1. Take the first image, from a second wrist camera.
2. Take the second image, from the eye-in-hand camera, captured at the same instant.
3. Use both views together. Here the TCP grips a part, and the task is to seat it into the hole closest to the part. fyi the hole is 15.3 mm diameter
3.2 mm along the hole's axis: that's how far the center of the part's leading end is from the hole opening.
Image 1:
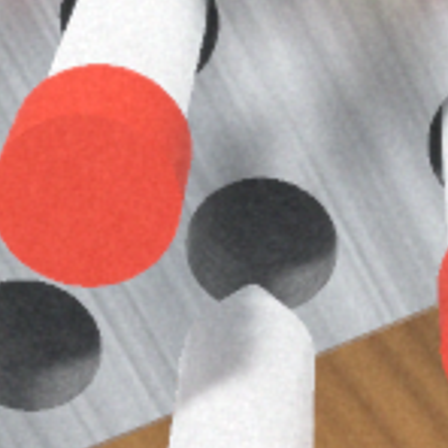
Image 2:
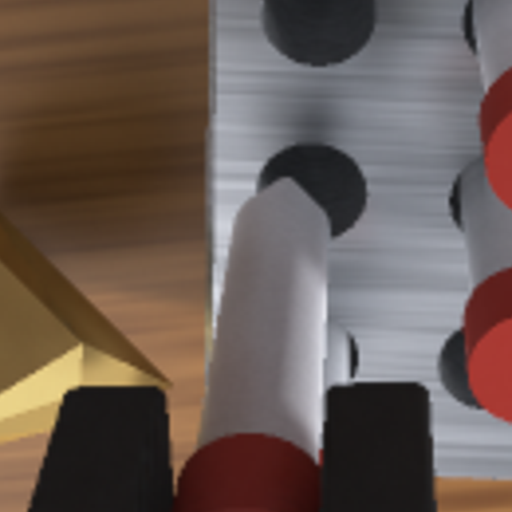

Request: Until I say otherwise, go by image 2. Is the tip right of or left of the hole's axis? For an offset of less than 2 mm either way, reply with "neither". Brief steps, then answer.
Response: Tip at (286, 187), hole at (311, 193)
Gap along the axis ≈ 3.2 mm
Pushed straight in, it lands at (287, 176)
Its miss has a component of 25.3 px left
Scale that way ≈ 7.32 px/mm
Offset = 25.3 / 7.32 = 3.5 mm
So: Left
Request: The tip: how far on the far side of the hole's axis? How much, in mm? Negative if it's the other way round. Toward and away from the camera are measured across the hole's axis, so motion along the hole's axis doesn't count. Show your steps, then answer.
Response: Image 2: tip at (286, 187), hole at (311, 193)
Image 1: tip at (252, 298), hole at (261, 246)
Let g be the gap along the axis, d the offset away from image 2's camera, and s the offset to the right in image 2
s ≈ -3.5 mm
In image 2 it looks -0.5 mm out along the axis: 0.49 g + 0.87 d + 0.01 s = -0.5
In image 1 it looks 5.2 mm out along the axis: 0.46 g - 0.43 d - 0.77 s = 5.2
Solving: g = 3.2 mm, d = -2.4 mm
So: -2.4
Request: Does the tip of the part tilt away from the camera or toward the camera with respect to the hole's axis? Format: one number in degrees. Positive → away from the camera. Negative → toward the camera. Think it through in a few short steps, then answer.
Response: If it were straight, the part would be seen about 29° from end-on
It's seen about 30° from end-on
Its rear end leans 30 - 29 = 1° away from the camera, so its tip points toward the camera
So: -1
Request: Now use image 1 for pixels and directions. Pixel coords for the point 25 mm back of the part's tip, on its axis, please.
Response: (242, 436)
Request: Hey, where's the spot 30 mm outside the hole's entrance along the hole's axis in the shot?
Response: (243, 408)
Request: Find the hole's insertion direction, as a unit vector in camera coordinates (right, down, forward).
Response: [0.00, -0.34, 0.94]
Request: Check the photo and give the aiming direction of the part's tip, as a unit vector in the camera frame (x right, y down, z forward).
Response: [-0.02, -0.33, 0.94]
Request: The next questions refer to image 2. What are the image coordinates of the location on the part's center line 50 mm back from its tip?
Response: (259, 431)
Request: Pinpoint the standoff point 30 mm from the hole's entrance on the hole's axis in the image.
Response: (302, 317)
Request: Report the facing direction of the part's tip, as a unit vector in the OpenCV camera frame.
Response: [0.00, -0.36, 0.93]
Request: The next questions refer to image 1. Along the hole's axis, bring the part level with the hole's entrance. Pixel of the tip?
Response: (254, 282)
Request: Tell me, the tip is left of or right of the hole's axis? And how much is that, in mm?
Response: Left, 0.3 mm
